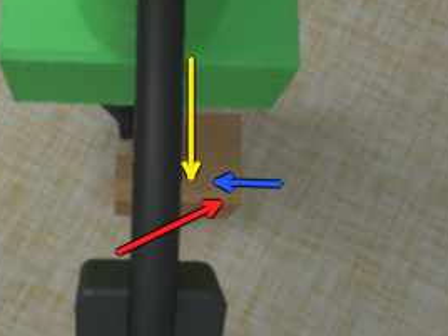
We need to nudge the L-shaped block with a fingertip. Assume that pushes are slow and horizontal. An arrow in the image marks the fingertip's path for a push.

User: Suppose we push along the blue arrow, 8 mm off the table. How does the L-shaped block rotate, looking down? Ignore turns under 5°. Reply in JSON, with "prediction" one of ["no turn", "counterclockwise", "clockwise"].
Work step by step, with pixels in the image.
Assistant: The push goes from (279, 183) to (217, 182).
In the image, it goes mostly left.
The center of mass is at (185, 176). Projected to the push's height, it's at (183, 180).
The push's line passes through the center of mass.
Pushing left, through the center of mass, slides it with almost no turn.
Answer: {"prediction": "no turn"}
